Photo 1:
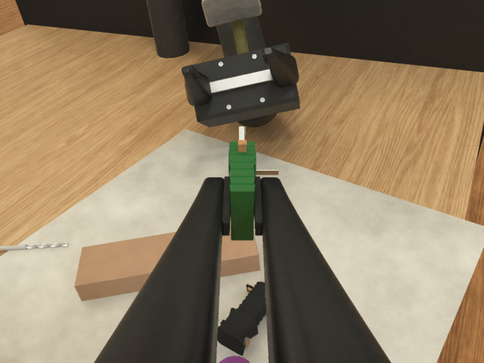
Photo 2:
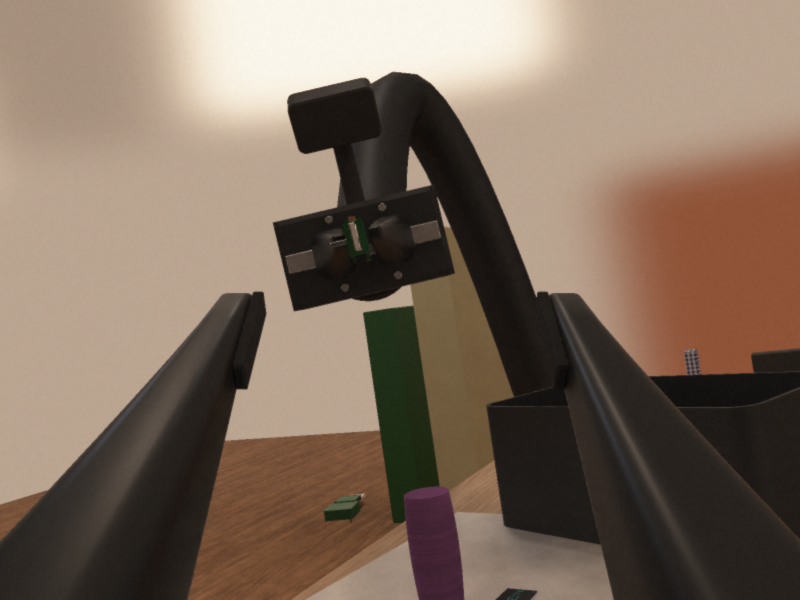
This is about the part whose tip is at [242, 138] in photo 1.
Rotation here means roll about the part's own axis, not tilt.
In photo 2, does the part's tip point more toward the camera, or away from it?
Toward
